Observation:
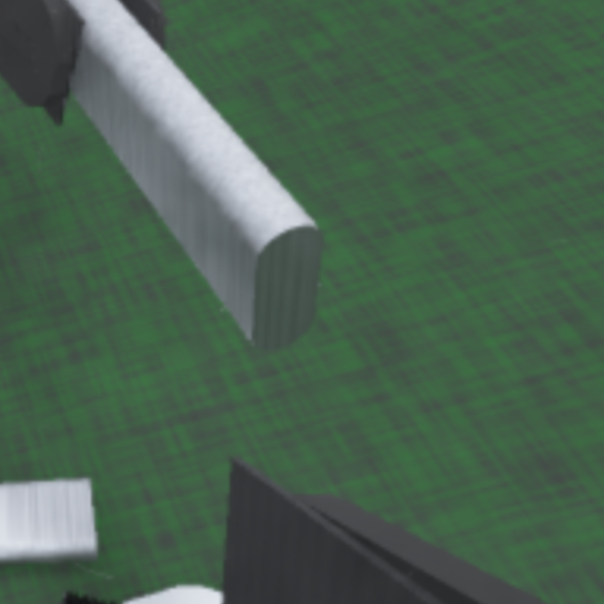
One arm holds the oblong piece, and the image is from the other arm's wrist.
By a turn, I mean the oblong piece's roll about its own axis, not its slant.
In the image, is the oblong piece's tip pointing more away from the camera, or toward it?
Toward
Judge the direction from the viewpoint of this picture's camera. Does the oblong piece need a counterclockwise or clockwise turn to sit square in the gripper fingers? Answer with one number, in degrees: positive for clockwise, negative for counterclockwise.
16
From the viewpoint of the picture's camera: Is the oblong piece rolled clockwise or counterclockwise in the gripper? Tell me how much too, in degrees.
16° counterclockwise
